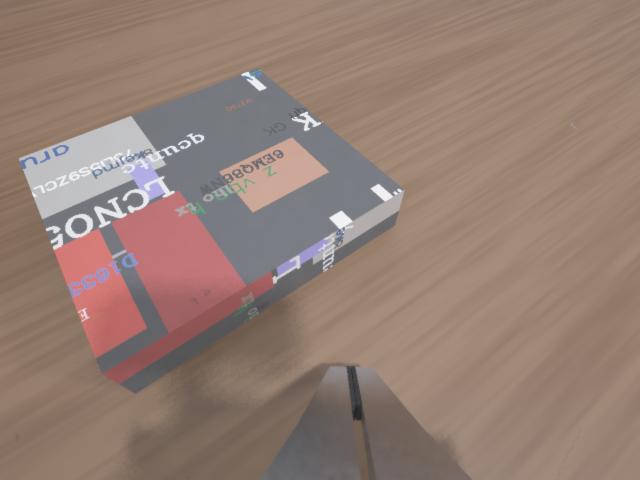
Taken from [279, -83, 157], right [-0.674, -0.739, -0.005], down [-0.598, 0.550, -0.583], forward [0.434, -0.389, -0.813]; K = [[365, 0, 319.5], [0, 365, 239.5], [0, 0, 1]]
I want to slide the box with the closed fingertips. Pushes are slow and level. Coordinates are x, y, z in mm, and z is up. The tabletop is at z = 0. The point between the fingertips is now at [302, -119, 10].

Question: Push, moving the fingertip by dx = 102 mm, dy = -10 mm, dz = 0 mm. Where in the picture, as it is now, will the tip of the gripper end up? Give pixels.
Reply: [226, 212]

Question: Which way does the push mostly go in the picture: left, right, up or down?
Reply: up

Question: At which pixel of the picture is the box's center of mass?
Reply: [211, 192]

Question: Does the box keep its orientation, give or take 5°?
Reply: Yes

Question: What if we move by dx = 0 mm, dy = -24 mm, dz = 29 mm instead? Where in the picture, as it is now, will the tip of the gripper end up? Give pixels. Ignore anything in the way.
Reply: [403, 302]
